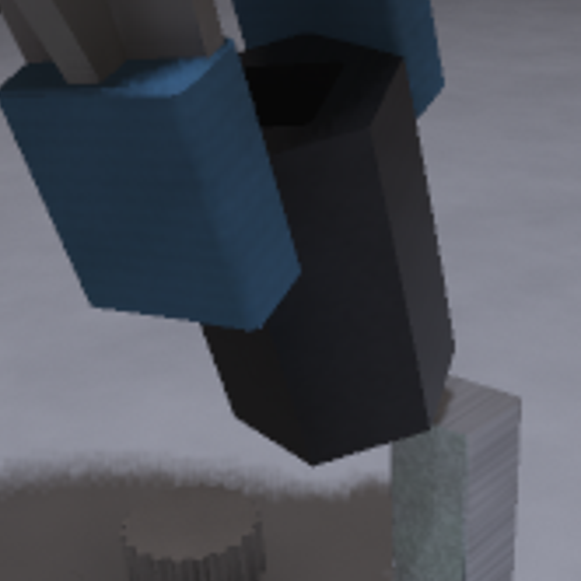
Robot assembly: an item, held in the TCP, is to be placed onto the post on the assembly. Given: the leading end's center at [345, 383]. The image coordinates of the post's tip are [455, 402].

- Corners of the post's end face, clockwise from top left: [385, 407], [443, 372], [524, 398], [468, 436]
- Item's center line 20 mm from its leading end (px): [311, 255]
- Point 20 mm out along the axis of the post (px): [454, 255]
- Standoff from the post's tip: 4.4 mm
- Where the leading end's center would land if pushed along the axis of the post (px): [347, 415]
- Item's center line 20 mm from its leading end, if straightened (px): [336, 230]
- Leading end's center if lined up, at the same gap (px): [455, 371]

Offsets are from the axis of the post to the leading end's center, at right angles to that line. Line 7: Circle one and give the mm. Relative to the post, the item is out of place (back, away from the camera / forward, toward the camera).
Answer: Forward, toward the camera, 3.0 mm

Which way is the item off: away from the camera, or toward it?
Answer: toward

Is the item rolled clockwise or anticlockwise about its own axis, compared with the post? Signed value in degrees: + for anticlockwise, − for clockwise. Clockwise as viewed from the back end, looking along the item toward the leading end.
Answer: +22

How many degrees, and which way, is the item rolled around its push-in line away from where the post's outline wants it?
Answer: 22° counterclockwise.

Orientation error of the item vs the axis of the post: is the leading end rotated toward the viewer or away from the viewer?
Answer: Away

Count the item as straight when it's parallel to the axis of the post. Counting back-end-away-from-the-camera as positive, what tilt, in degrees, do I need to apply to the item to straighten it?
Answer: 17 degrees
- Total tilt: 18°
